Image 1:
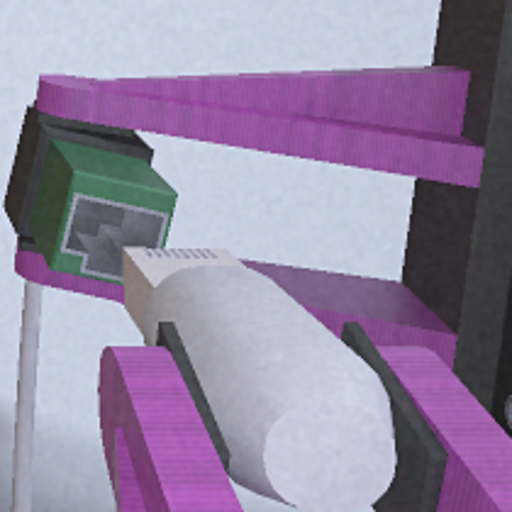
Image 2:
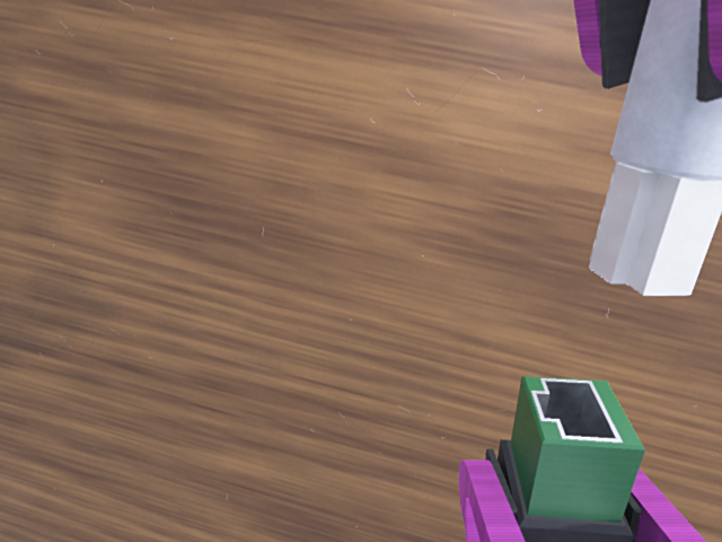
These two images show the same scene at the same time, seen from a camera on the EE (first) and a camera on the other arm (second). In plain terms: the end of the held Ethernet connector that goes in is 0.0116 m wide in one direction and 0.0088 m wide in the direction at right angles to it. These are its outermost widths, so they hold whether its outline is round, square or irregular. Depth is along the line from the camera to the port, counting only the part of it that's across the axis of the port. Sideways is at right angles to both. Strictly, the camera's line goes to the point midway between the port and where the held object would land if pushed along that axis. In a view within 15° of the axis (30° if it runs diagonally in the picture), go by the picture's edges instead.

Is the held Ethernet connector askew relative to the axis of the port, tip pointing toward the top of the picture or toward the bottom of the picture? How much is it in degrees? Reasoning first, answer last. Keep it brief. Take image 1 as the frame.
Tip at [174, 276]
30 mm back along its center line: [272, 391]
If it were straight, that would be at [289, 421]
The difference has a component of 29.7 px toward the top of the picture
At about 11.52 px/mm, that's 29.7 / 11.52 = 2.6 mm
Its back end leans asin(2.6 / 30) = 5° that way, so its tip points toward the bottom of the picture
Answer: down, 5°
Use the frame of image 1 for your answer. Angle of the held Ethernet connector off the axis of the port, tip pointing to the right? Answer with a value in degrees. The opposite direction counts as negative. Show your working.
Tip at [174, 276]
30 mm back along its center line: [272, 391]
If it were straight, that would be at [289, 421]
The difference has a component of 16.7 px to the left
At about 11.67 px/mm, that's 16.7 / 11.67 = 1.4 mm
Its back end leans asin(1.4 / 30) = 3° that way, so its tip points to the right
Answer: 3
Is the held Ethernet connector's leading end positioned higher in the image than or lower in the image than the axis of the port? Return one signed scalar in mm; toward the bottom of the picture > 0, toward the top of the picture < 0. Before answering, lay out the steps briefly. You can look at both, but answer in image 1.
Tip at [174, 276], port at [114, 232]
Gap along the axis ≈ 23.3 mm
Pushed straight in, it lands at [118, 207]
Its miss has a component of 25.2 px toward the top of the picture
Scale that way ≈ 7.2 px/mm
Offset = 25.2 / 7.2 = 3.5 mm
Answer: -3.5
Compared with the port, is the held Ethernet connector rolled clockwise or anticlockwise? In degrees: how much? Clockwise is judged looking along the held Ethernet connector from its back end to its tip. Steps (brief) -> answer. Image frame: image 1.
Across its tip, its midline runs from [123, 276] to [225, 277]
Matched to the port, that would run from [124, 264] to [224, 289]
So it's rolled about 13° anticlockwise
Answer: anticlockwise, 13°
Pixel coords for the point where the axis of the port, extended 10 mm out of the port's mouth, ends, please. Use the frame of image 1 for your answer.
[135, 261]
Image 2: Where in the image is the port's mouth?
[577, 407]
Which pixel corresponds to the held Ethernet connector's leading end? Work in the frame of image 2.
[635, 277]
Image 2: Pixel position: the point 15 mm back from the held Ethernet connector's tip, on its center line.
[670, 167]
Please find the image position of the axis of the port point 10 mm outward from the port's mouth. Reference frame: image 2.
[590, 356]
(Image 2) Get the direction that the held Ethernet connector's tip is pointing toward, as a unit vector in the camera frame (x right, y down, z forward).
[-0.06, 0.92, 0.38]
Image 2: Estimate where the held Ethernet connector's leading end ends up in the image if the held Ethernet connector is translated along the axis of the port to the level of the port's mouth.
[600, 407]
